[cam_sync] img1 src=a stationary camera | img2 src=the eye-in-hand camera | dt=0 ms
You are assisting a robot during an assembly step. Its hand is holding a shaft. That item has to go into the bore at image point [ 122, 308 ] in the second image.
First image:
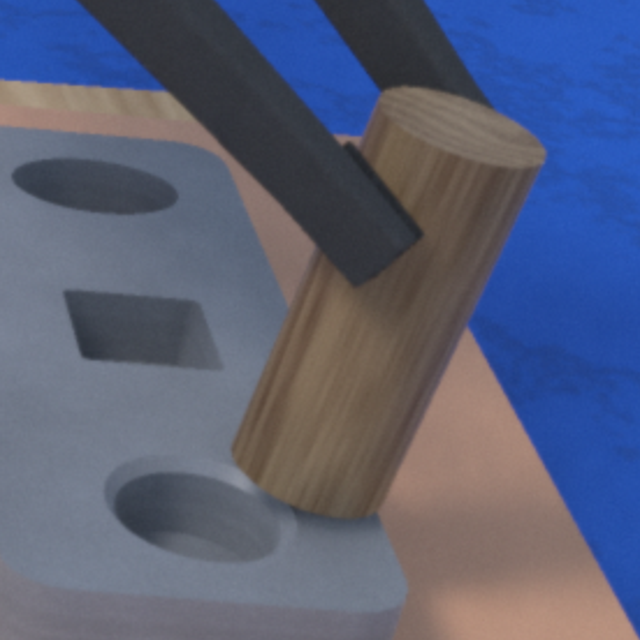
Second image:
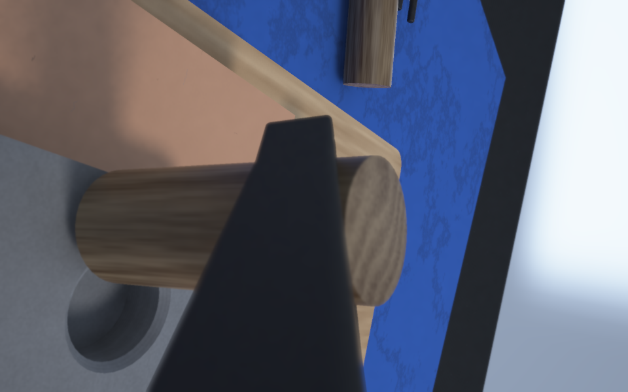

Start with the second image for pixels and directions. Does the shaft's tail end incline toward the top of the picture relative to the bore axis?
Yes
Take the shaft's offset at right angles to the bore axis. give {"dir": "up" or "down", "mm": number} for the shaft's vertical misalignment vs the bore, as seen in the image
{"dir": "up", "mm": 17}
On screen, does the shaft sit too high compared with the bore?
Yes
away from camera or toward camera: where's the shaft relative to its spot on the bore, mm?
toward camera, 10 mm
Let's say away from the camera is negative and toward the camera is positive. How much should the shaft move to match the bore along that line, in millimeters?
-10 mm
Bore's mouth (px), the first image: (199, 507)
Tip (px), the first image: (307, 472)
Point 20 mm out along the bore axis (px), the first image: (228, 396)
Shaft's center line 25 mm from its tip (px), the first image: (368, 336)
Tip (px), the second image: (124, 226)
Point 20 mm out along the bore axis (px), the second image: (186, 328)
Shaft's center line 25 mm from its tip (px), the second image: (212, 227)
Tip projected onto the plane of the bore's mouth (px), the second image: (116, 224)
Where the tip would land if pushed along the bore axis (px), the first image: (303, 486)
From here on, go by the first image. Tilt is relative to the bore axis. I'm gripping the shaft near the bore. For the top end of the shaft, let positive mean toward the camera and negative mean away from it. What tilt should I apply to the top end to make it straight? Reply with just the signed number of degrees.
3
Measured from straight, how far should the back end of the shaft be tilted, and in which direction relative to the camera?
3°, toward the camera
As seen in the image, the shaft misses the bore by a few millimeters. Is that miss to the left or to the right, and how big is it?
To the right, 14 mm
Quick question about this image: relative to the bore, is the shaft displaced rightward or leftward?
It's displaced rightward.
